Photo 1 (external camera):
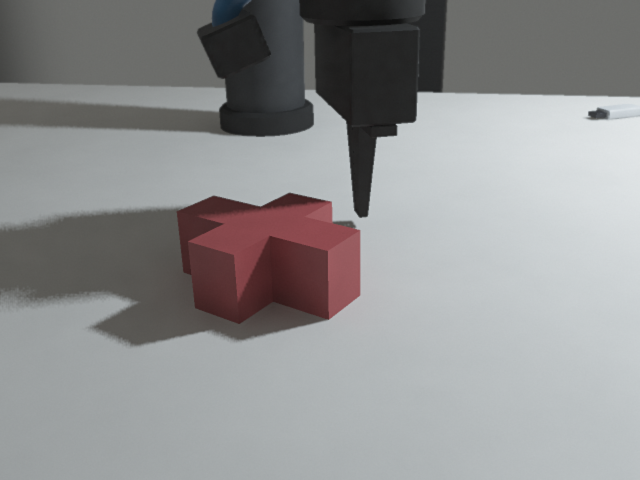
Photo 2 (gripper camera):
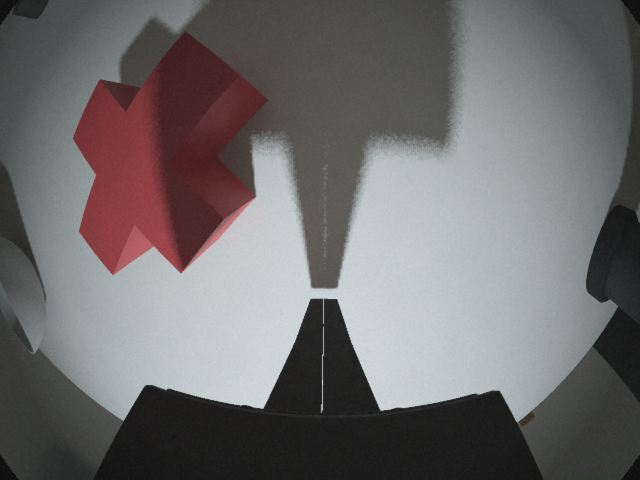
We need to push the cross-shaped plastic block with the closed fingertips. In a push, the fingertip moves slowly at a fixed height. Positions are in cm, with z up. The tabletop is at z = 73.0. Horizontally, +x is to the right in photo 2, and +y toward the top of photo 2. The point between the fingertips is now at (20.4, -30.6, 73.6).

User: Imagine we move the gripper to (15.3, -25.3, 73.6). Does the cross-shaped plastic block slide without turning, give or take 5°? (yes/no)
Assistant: yes
